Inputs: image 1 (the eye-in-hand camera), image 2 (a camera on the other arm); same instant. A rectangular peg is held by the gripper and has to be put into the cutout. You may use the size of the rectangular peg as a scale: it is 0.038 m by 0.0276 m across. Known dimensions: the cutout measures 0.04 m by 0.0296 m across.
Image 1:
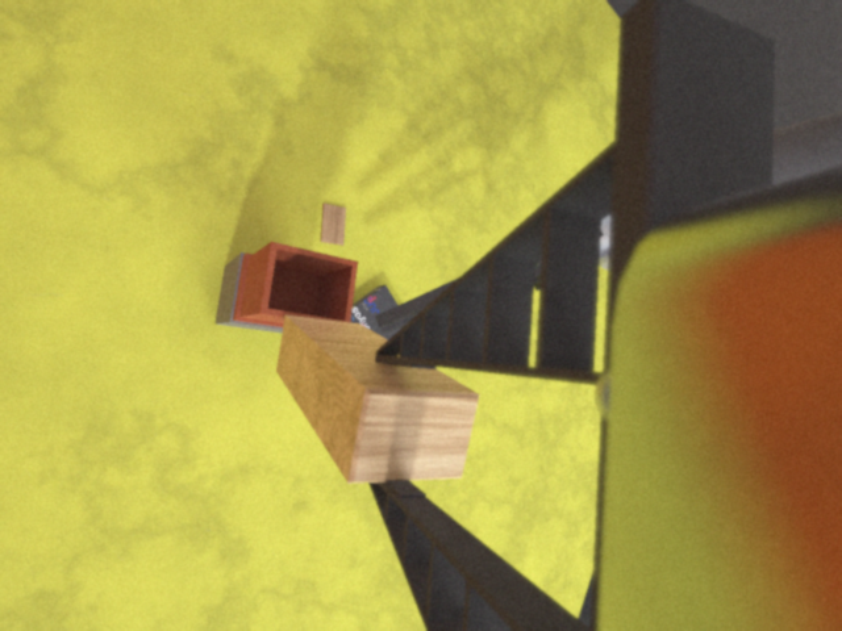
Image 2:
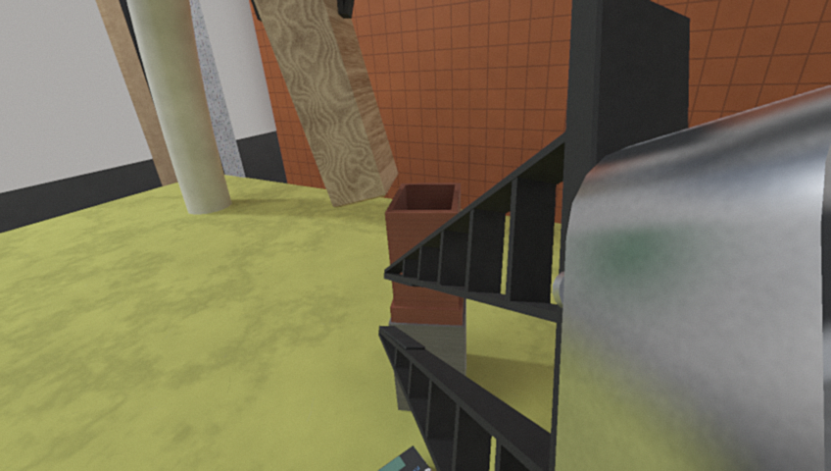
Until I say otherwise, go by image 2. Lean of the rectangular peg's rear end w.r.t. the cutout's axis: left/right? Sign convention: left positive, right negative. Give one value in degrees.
12
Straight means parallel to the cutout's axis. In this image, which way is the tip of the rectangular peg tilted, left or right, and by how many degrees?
Right, 12 degrees
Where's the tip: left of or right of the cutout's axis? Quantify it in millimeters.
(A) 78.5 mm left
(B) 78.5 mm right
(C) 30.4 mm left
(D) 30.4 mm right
C
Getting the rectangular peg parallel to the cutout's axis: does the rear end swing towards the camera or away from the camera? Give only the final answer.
Towards
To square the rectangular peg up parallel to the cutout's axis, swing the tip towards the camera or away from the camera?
Away
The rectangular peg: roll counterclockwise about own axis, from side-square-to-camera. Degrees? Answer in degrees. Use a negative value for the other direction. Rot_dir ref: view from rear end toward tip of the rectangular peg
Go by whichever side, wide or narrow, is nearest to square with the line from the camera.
-18
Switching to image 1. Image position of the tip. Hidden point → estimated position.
(318, 346)
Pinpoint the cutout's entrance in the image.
(312, 286)
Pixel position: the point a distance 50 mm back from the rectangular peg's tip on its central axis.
(350, 375)
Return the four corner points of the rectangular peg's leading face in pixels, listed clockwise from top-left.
(286, 317), (356, 325), (348, 372), (278, 368)
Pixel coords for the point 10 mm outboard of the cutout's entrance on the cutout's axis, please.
(318, 284)
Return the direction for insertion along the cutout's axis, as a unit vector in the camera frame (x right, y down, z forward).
[-0.50, 0.03, 0.86]
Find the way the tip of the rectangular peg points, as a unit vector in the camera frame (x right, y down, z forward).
[-0.45, -0.18, 0.88]
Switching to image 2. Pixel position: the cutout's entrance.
(426, 196)
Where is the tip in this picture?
(368, 191)
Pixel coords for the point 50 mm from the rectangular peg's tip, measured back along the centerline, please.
(336, 94)
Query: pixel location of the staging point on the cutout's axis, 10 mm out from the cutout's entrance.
(425, 178)
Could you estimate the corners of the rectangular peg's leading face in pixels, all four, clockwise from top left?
(355, 186), (396, 176), (384, 196), (336, 207)
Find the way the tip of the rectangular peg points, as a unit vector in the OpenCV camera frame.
[0.27, 0.90, 0.36]
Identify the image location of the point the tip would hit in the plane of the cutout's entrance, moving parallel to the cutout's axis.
(369, 200)
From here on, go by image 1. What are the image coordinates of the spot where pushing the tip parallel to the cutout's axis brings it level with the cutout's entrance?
(315, 345)
